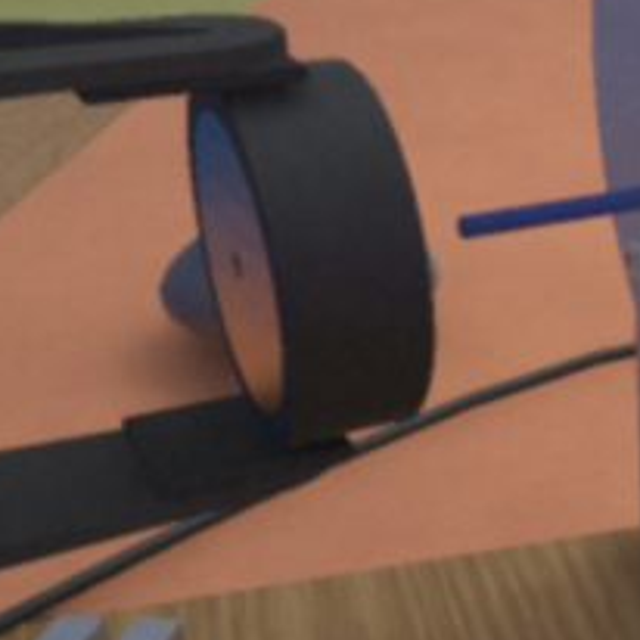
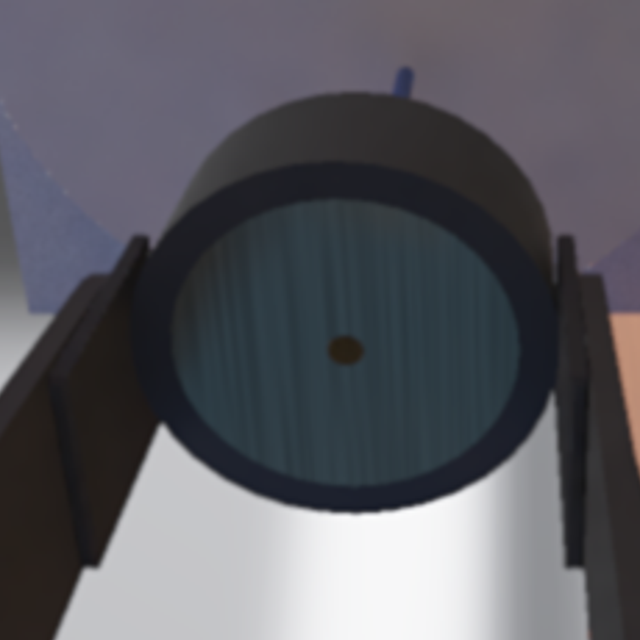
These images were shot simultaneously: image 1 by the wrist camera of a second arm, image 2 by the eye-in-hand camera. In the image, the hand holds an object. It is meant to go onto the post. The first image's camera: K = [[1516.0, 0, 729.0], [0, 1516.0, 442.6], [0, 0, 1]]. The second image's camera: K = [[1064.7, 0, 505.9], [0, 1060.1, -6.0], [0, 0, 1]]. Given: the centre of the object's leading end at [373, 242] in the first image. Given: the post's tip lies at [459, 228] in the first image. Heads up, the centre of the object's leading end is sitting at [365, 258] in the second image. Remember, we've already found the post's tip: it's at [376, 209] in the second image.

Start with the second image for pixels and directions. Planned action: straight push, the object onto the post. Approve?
Yes. It's lined up and straight, so guide it straight on.
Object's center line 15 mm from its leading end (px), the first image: [254, 262]
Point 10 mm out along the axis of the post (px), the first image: [385, 240]
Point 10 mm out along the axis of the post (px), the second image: [367, 252]
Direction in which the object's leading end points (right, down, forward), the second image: [0.00, -0.34, 0.94]
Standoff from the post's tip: 1.1 cm
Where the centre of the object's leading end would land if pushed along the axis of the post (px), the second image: [376, 209]
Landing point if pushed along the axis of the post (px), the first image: [459, 228]
